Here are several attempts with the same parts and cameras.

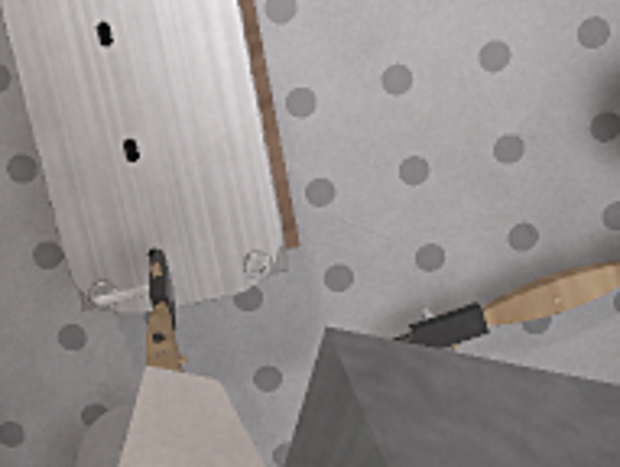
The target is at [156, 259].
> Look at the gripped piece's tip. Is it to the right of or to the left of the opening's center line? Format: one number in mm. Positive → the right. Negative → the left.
+0.8
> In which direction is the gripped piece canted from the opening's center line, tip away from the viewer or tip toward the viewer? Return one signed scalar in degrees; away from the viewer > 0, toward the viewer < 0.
-1.0
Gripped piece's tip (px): [160, 260]
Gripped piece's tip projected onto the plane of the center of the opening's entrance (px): [160, 248]

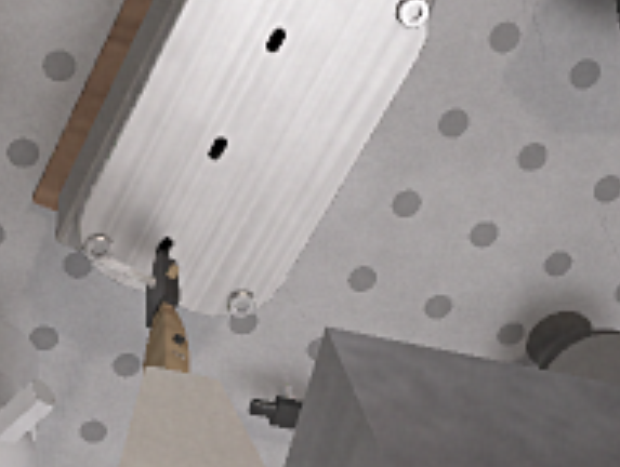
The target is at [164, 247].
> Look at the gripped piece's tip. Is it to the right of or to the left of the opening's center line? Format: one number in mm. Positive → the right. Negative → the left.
-1.0
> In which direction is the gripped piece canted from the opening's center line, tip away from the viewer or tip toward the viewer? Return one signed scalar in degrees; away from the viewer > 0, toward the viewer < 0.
+6.9
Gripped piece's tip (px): [160, 260]
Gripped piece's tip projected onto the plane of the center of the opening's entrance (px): [159, 251]

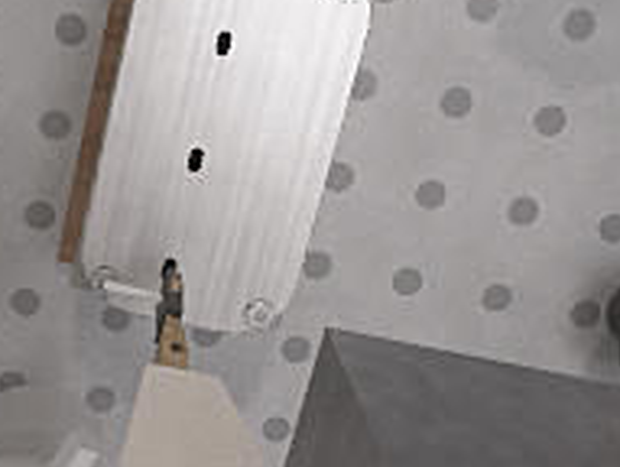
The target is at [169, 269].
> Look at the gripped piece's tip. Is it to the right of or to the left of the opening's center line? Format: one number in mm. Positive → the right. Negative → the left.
+0.1
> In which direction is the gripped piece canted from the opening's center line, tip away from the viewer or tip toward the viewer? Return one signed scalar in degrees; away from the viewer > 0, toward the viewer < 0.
+1.5
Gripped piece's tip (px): [169, 277]
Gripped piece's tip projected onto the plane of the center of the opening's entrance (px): [169, 269]

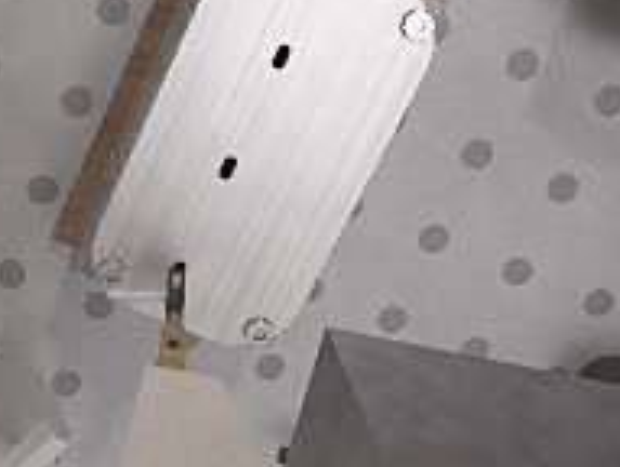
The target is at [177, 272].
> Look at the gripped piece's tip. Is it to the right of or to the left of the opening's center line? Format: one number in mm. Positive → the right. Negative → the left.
-0.2
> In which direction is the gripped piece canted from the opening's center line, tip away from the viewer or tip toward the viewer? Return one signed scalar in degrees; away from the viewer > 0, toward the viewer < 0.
+2.7
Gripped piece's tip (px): [176, 273]
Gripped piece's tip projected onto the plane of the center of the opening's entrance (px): [176, 272]

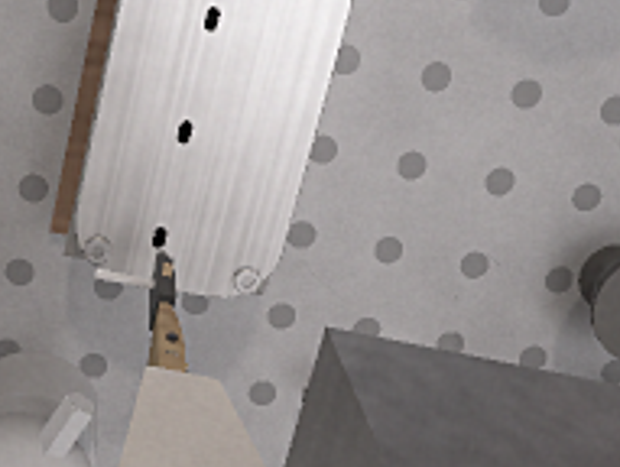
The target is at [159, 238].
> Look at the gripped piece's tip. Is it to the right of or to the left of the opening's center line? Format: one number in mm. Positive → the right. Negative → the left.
0.0
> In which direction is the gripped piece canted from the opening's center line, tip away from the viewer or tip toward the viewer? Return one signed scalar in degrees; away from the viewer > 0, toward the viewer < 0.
0.0
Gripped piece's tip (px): [160, 260]
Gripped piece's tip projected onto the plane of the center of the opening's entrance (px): [159, 238]

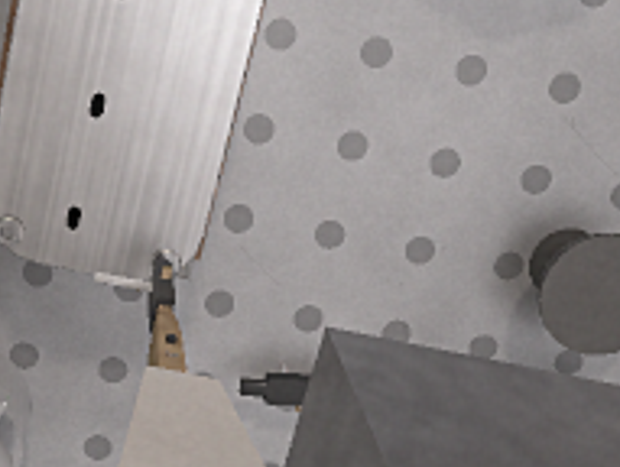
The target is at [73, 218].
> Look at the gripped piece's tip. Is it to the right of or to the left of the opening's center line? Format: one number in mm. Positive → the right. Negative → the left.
+15.4
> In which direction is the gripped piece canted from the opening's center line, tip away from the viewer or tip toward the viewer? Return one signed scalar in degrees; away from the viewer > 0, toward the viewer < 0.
+0.5
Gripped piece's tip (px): [159, 263]
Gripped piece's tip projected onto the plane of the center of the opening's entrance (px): [158, 254]

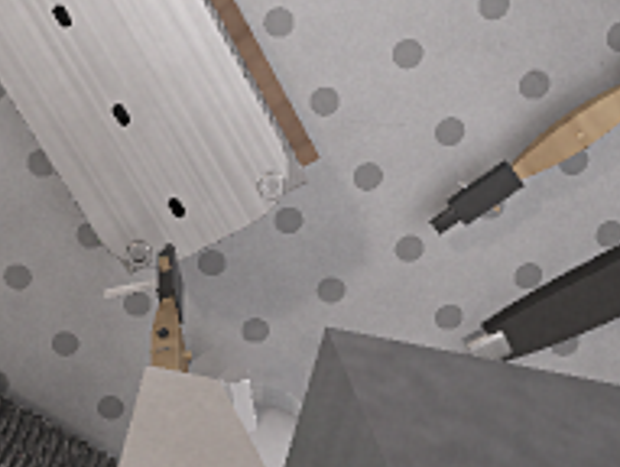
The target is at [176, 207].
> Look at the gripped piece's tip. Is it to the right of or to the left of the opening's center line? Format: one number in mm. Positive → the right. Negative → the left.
-1.1
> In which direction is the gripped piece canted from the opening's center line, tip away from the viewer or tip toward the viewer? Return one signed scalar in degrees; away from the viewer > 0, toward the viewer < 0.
0.0
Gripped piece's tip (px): [170, 253]
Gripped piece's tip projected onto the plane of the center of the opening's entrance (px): [170, 223]

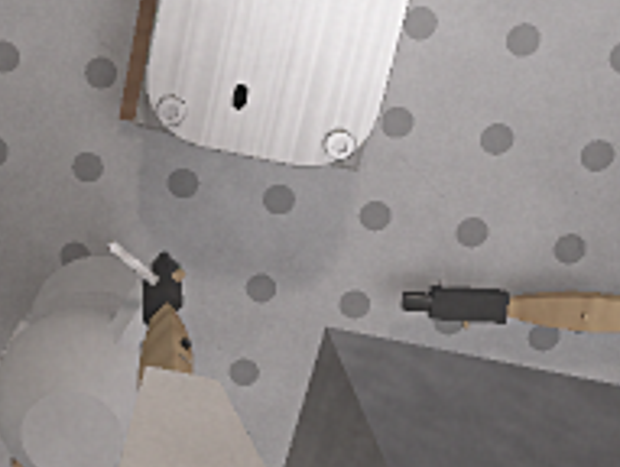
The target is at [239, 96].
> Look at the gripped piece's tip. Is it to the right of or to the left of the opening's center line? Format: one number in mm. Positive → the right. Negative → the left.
-11.6
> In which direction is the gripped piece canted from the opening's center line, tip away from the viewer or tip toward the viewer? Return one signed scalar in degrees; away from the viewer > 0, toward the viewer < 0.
-0.6
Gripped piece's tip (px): [160, 260]
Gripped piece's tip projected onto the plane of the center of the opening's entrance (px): [161, 257]
